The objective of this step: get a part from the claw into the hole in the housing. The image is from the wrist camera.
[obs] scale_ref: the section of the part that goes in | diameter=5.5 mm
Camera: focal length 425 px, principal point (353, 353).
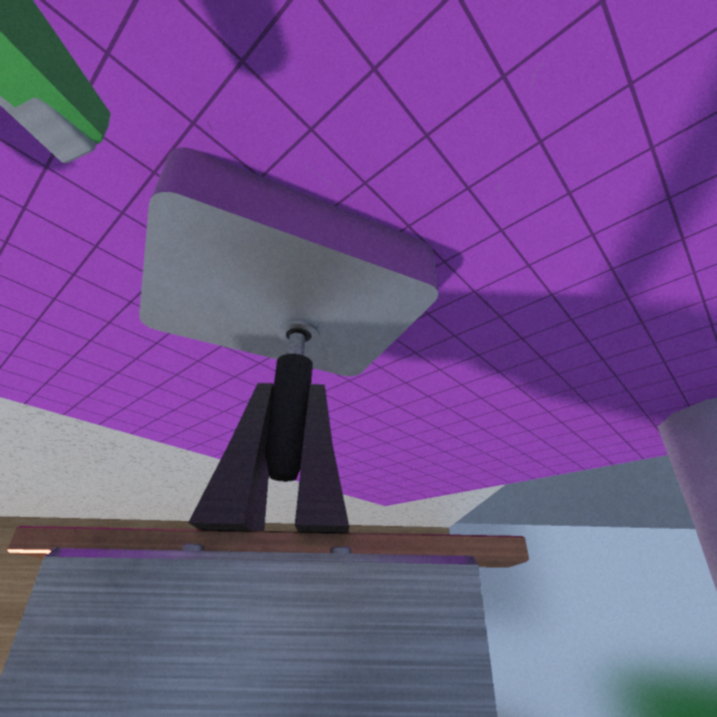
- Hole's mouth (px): (298, 335)
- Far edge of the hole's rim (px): (298, 340)
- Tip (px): (297, 335)
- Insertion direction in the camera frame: [0.01, -0.85, 0.53]
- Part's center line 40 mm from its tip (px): (286, 447)

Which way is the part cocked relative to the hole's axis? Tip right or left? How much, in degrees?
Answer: 0 degrees
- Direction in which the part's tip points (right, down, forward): [0.01, -0.85, 0.53]
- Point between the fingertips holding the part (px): (292, 386)
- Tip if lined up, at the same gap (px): (298, 340)
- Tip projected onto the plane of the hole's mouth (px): (298, 330)
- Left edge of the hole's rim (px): (290, 334)

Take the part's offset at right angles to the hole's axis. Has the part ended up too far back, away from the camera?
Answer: No

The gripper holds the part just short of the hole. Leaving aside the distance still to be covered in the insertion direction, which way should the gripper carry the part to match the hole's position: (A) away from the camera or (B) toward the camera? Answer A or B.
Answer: A
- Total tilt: 0 degrees
